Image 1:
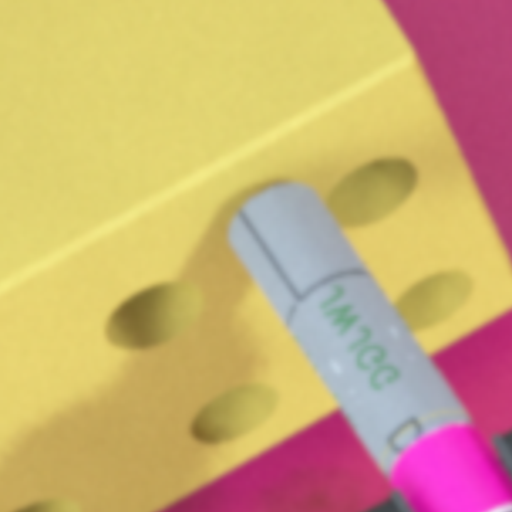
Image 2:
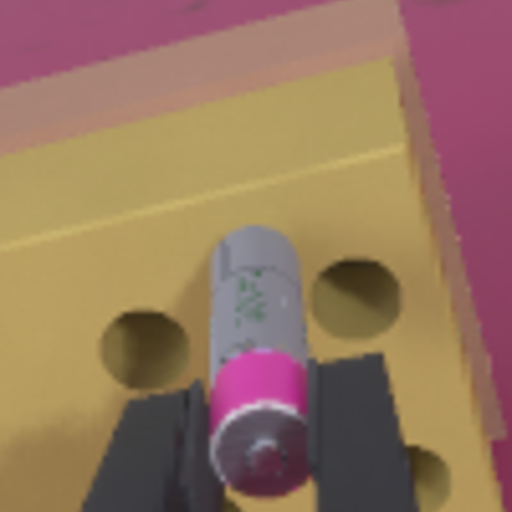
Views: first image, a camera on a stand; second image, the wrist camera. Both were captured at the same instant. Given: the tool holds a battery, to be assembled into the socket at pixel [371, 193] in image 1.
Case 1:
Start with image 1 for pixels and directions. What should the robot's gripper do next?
Tilt the battery's back end 2.7 degrees left, pivoting on its tip. Move the battery 10.4 mm right and 8.6 mm away from the camera. Then slide it straight in.
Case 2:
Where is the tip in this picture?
(272, 216)
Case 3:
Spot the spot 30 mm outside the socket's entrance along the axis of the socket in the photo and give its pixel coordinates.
(505, 410)
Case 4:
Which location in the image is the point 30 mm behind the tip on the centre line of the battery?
(420, 435)
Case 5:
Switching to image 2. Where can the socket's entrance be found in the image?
(356, 300)
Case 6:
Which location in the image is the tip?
(255, 264)
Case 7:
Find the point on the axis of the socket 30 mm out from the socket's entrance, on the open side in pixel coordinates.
(366, 425)
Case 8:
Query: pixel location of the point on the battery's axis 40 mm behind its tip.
(264, 432)
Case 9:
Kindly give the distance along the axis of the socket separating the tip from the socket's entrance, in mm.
1.8 mm
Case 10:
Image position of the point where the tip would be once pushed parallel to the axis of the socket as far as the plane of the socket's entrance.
(255, 258)
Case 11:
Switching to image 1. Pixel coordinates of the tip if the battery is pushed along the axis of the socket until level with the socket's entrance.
(264, 202)
